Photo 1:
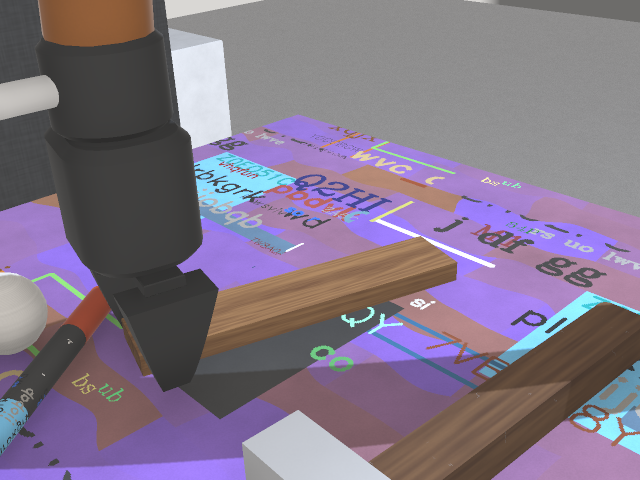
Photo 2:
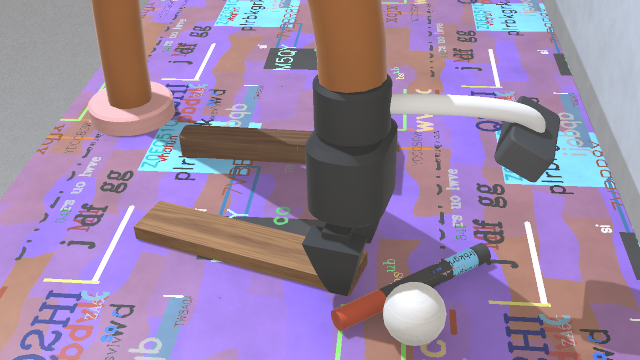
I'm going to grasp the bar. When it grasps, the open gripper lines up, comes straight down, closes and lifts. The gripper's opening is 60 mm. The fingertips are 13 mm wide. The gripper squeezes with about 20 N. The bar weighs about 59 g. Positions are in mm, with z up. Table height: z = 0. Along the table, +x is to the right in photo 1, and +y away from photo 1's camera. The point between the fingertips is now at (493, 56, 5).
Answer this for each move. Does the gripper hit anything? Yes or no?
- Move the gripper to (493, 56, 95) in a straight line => No
